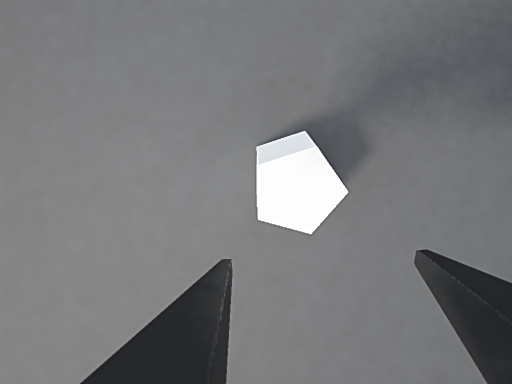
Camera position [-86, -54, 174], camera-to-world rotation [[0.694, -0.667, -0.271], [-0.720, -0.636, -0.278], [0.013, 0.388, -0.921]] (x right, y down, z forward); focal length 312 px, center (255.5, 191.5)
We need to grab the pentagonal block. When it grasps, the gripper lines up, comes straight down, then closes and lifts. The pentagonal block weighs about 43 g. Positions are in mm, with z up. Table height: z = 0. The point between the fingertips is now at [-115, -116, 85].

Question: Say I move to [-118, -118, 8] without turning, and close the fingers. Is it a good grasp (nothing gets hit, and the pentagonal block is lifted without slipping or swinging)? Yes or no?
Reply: Yes

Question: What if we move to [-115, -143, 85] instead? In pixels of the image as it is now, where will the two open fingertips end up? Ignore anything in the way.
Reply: [287, 307] and [458, 299]

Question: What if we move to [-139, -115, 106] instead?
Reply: [174, 353] and [382, 343]

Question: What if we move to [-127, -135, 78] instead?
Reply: [249, 299] and [410, 292]

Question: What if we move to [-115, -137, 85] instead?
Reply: [274, 298] and [448, 289]

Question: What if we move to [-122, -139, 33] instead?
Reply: [261, 238] and [382, 232]

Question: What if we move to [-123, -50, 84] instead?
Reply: [48, 151] and [263, 140]

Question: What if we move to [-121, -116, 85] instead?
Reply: [221, 274] and [401, 266]
